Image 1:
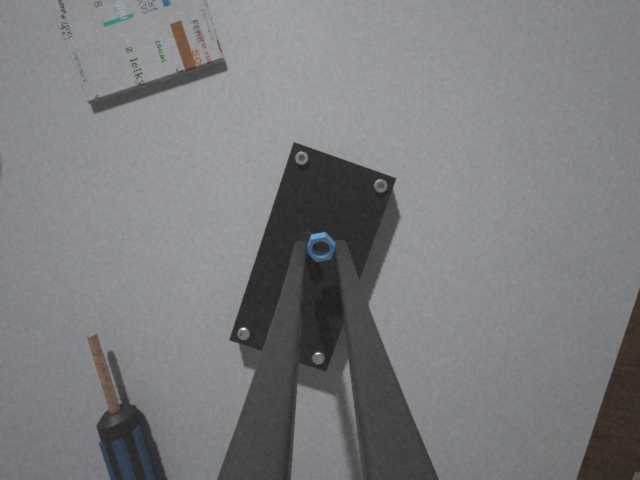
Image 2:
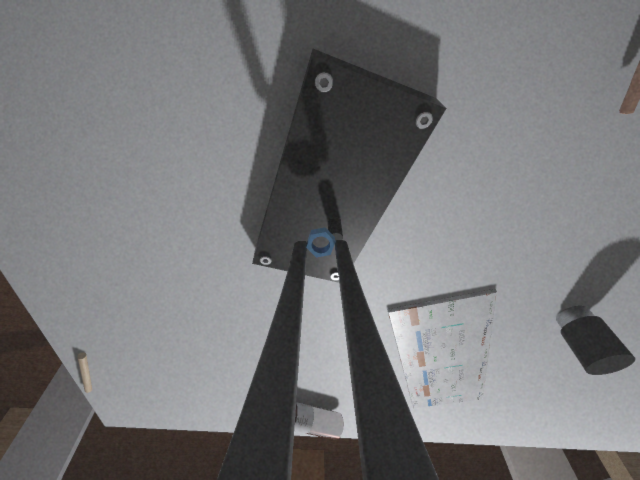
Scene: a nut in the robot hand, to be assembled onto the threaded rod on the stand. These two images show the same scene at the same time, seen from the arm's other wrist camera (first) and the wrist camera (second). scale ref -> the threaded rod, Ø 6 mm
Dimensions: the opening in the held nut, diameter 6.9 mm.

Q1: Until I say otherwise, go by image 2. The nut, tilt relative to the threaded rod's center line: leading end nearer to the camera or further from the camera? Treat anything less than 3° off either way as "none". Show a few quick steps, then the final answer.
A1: If it were straight, the nut would be seen about 41° from end-on
It's seen about 24° from end-on
Its tail end leans 41 - 24 = 17° nearer to the camera, so its leading end points further from the camera
Final answer: further

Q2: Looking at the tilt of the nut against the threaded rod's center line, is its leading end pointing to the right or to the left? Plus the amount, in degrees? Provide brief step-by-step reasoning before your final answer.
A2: Leading end at (320, 239)
10 mm back along its center line: (321, 250)
If it were straight, that would be at (321, 257)
The difference has a component of 0.3 px to the right
At about 2.76 px/mm, that's 0.3 / 2.76 = 0.1 mm
Its tail end leans asin(0.1 / 10) = 1° that way, so its leading end points to the left
Final answer: left, 1°

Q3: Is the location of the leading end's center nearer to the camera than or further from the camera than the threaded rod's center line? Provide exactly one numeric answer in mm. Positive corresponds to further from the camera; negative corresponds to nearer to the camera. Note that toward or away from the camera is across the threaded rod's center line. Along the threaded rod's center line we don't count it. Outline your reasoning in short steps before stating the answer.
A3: Leading end at (320, 239), threaded rod at (335, 238)
Gap along the axis ≈ 2.5 mm
Pushed straight on, it lands at (320, 235)
Its miss has a component of 3.9 px nearer to the camera
Scale that way ≈ 1.9 px/mm
Offset = 3.9 / 1.9 = 2.1 mm
Final answer: -2.1

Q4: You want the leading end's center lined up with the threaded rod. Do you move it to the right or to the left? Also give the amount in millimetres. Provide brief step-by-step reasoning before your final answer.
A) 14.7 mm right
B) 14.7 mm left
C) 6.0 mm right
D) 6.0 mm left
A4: Leading end at (320, 239), threaded rod at (335, 238)
Gap along the axis ≈ 2.5 mm
Pushed straight on, it lands at (320, 235)
Its miss has a component of 15.1 px to the left
Scale that way ≈ 2.52 px/mm
Offset = 15.1 / 2.52 = 6.0 mm
Final answer: C
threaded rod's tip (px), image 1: (305, 239)
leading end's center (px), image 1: (320, 244)
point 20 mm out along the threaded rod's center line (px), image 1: (302, 245)
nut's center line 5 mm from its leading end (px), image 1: (320, 249)
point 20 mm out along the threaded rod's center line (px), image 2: (339, 275)
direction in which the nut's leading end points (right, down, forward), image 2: [-0.01, -0.40, 0.92]
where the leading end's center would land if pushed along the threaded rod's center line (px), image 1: (320, 243)
